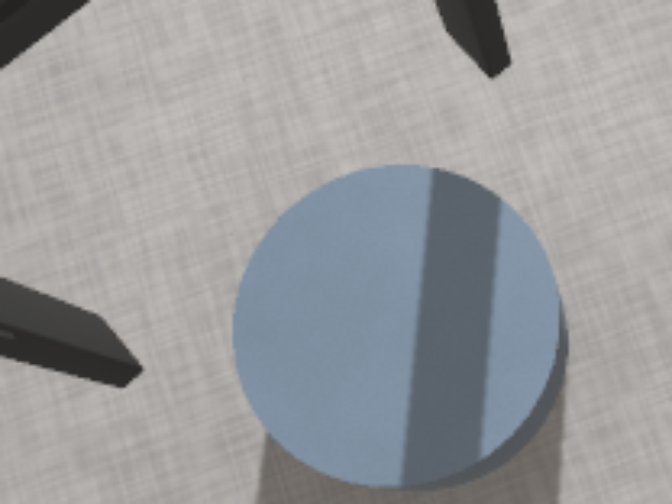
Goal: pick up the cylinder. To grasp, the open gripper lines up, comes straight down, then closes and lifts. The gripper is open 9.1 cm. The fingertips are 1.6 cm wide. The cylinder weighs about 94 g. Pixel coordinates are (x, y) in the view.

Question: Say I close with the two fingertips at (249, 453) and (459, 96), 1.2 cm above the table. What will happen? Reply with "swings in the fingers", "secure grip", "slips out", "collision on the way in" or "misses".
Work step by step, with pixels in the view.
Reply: Way in: clear.
The fingers overlap it by 1.9 cm from their tips.
Width at the pads: 6.0 cm
Once gripped, the pads press on it about 25° from head-on.
Weight: about 94 g
Center of mass: (410, 333), 1.9 cm horizontally from the middle of where it's gripped
The pads can hold that.
Answer: secure grip
